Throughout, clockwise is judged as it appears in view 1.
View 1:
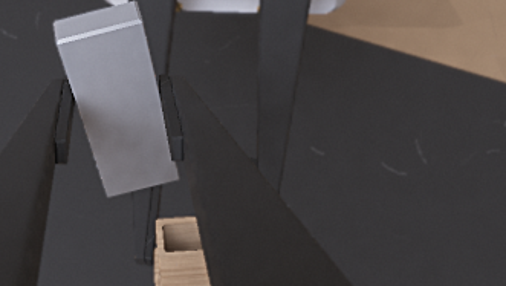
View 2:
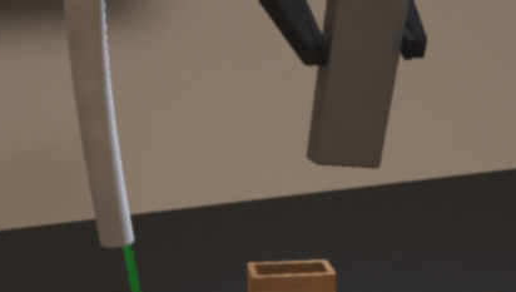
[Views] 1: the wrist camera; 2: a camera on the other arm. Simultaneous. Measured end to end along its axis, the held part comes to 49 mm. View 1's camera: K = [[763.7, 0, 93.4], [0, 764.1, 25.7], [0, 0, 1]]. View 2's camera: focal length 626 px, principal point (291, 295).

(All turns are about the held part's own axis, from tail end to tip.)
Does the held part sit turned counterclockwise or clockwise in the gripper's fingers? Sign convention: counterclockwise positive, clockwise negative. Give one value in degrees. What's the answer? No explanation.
8
